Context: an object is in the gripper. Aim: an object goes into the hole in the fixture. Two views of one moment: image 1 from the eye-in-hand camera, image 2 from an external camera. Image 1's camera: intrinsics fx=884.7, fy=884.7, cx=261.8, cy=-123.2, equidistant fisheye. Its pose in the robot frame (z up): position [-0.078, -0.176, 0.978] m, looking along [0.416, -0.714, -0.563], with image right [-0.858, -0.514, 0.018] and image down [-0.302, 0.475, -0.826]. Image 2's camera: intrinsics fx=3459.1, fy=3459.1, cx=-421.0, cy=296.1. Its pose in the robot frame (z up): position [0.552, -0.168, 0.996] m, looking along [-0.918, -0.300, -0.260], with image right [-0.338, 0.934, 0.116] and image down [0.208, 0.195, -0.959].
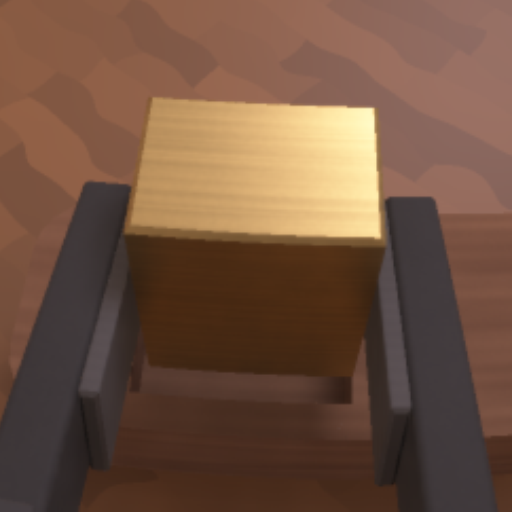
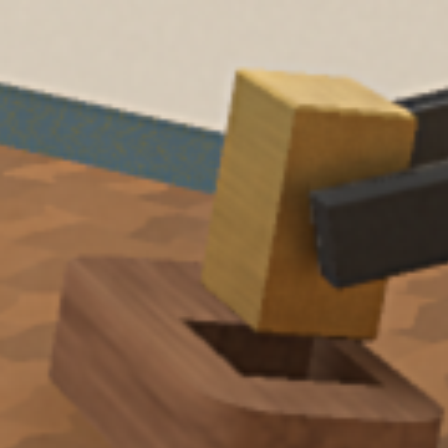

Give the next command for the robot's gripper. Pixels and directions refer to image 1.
It's lined up and straight, so push it straight in.

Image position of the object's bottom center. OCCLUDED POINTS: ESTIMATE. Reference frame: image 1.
[254, 314]

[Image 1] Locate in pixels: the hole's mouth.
[244, 329]

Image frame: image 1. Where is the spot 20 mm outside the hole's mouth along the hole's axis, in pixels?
[245, 270]

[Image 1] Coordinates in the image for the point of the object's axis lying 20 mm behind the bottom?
[256, 250]

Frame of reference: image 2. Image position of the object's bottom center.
[286, 314]

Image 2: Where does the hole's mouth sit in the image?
[280, 352]

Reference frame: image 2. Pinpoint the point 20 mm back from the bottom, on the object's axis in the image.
[305, 203]

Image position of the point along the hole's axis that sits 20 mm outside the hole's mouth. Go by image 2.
[299, 242]

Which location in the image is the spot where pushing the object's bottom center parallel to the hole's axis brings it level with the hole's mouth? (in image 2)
[279, 349]

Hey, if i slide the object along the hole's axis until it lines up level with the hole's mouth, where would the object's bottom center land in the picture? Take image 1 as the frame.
[253, 332]
